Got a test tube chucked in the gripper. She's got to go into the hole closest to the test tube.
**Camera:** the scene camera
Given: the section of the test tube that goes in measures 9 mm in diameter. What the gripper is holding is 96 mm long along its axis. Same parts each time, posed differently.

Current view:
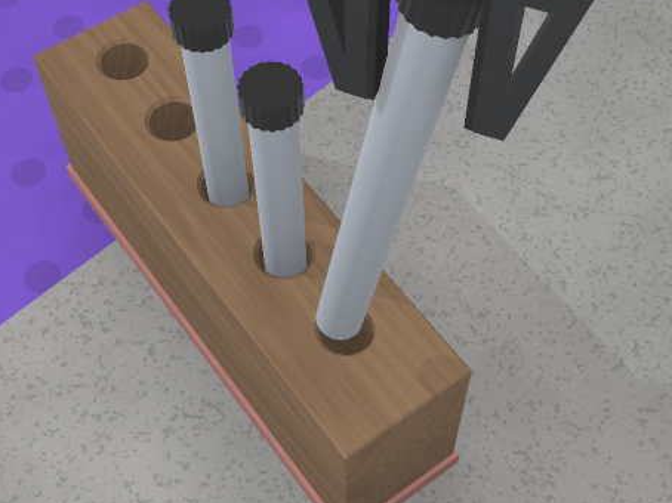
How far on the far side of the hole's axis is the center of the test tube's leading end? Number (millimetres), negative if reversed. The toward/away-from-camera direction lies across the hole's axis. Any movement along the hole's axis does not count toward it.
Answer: -4.4
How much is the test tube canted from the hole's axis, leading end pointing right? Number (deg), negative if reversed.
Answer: -8
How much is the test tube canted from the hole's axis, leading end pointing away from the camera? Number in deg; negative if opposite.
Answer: 3
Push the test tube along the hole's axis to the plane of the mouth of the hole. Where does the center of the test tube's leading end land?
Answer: [338, 347]
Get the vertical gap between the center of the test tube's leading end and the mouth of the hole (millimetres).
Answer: 11.2

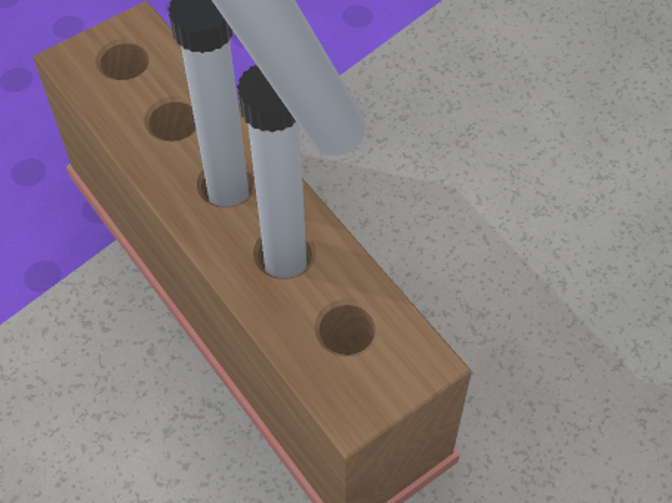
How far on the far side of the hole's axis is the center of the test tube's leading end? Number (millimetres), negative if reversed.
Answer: 1.3
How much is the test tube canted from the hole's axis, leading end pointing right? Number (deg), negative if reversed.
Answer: 19
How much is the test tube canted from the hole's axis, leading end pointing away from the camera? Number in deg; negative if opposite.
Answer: 6
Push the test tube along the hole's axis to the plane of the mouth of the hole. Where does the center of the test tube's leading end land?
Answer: [340, 321]
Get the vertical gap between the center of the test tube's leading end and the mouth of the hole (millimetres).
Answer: 61.4

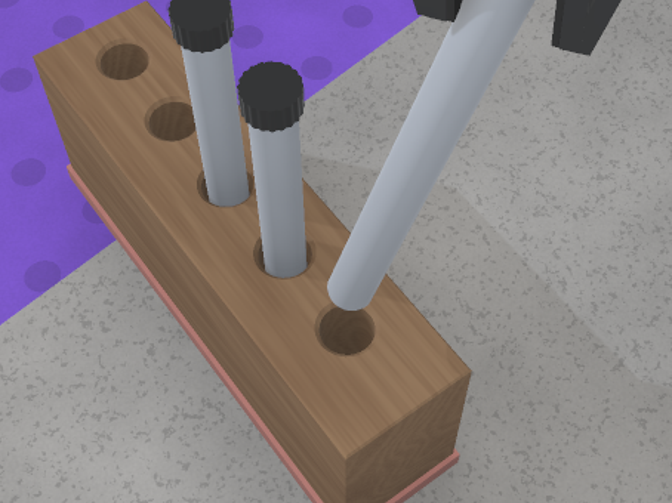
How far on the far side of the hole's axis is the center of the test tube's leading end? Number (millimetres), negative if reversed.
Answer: 0.6
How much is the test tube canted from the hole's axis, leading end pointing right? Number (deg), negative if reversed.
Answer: -16
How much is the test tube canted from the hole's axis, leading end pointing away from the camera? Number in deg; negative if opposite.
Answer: -5
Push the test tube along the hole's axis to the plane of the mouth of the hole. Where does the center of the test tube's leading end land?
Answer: [348, 324]
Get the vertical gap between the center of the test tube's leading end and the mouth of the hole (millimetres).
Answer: 13.0

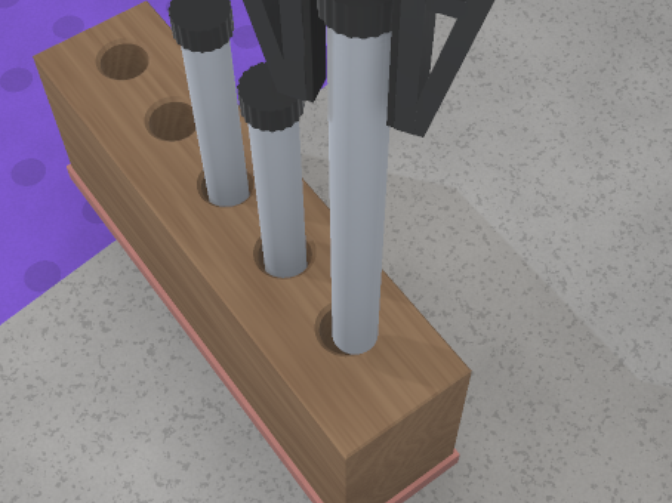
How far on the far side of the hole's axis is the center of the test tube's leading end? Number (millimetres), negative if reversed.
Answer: -3.9
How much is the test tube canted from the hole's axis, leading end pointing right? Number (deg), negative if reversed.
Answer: 0
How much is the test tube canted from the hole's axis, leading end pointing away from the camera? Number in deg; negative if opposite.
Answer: 0
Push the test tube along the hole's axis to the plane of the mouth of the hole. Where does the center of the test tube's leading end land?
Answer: [354, 344]
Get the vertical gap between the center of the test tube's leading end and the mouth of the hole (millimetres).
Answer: 3.7

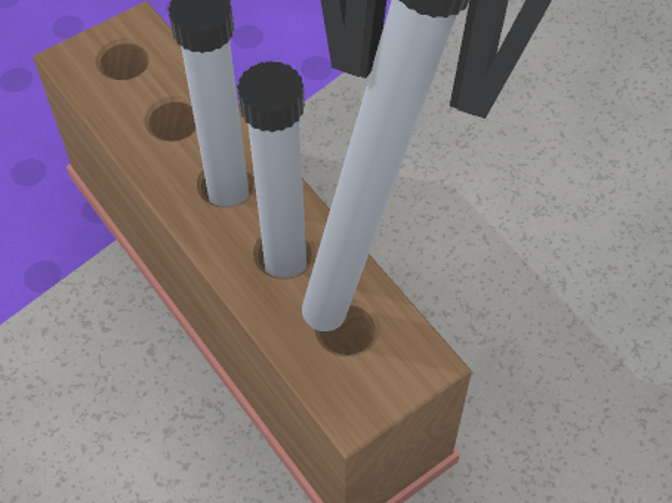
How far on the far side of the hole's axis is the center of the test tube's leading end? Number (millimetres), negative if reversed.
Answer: 1.9
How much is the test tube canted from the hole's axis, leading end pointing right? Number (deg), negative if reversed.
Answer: -10
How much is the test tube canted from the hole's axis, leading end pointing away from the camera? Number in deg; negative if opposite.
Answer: 0
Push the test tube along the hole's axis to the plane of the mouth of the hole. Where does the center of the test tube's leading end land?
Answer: [323, 319]
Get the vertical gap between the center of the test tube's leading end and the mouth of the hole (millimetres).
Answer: 2.5

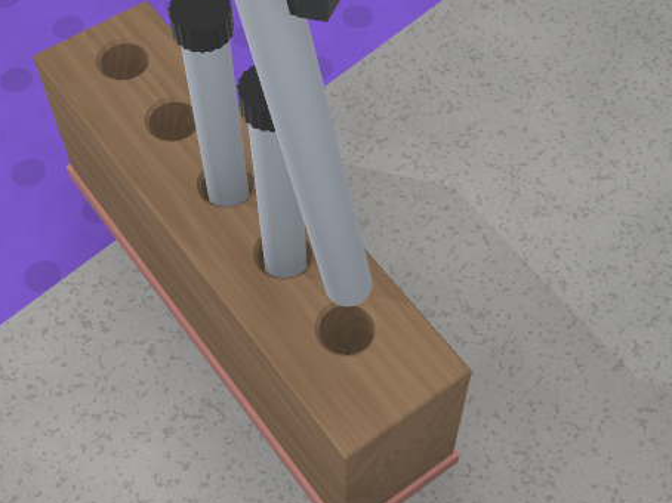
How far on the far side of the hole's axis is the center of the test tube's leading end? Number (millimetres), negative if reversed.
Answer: -0.2
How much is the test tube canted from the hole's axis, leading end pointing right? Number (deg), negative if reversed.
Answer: 9
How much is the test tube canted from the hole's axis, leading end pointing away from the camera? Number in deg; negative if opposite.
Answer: -4
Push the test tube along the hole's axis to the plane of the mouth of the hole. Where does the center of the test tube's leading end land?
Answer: [349, 328]
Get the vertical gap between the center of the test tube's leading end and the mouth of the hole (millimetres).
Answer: 15.9

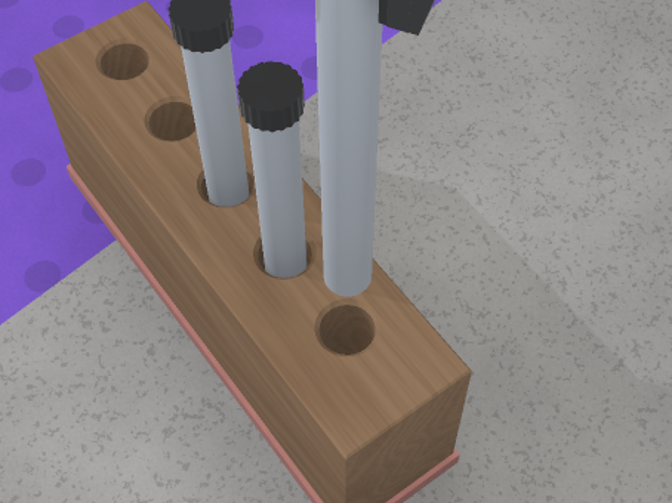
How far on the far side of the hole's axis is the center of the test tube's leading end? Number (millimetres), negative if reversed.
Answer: 0.0
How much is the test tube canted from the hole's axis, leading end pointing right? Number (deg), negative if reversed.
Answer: 0
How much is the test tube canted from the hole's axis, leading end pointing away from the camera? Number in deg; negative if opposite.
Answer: 0
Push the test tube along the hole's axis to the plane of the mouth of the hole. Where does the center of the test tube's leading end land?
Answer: [347, 327]
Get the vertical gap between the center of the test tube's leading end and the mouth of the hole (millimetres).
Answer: 19.6

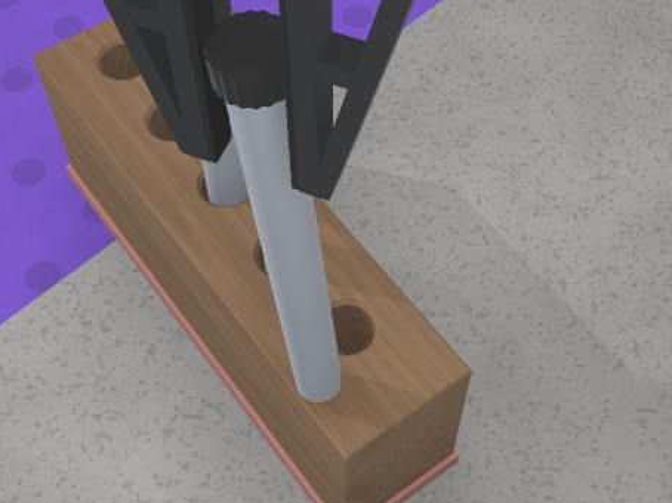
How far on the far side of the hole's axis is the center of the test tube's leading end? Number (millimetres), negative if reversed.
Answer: -12.9
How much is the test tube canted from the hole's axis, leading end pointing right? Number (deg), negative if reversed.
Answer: 4
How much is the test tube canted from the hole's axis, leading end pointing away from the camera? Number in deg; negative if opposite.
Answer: 0
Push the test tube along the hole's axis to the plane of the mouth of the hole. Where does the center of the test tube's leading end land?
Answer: [319, 386]
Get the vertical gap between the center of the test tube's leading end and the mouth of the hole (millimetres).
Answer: 1.6
